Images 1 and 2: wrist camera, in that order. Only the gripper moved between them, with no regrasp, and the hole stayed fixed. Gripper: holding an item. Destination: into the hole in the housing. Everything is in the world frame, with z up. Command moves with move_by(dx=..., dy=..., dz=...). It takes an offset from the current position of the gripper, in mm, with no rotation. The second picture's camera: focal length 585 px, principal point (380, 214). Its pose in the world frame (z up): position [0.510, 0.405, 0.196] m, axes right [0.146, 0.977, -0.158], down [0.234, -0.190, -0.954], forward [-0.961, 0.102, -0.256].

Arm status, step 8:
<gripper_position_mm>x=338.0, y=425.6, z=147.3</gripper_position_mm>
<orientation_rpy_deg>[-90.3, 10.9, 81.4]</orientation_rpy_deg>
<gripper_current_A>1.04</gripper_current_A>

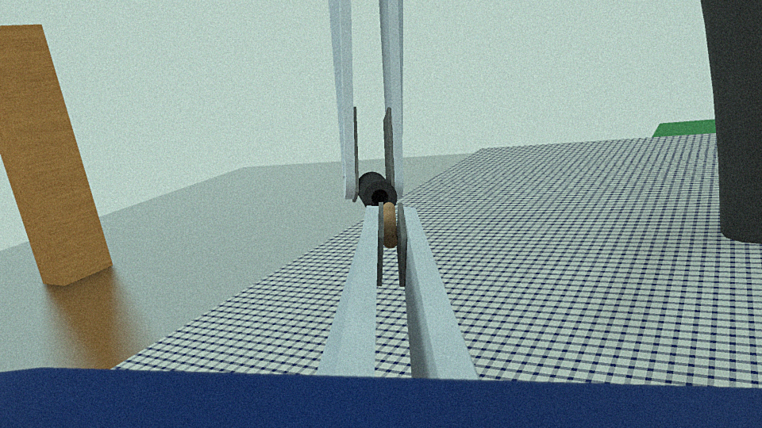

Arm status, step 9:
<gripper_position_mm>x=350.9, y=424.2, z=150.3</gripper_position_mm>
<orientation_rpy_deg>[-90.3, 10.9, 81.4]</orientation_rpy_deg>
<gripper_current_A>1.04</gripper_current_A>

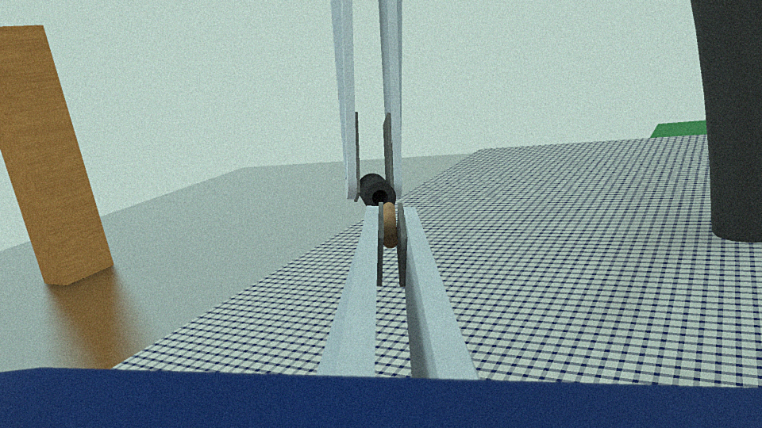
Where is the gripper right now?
x=350.9, y=424.2, z=150.3
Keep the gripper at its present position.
move_by(dx=0.0, dy=0.0, dz=0.0)
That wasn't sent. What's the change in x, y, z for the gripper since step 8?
x=12.9, y=-1.4, z=3.0
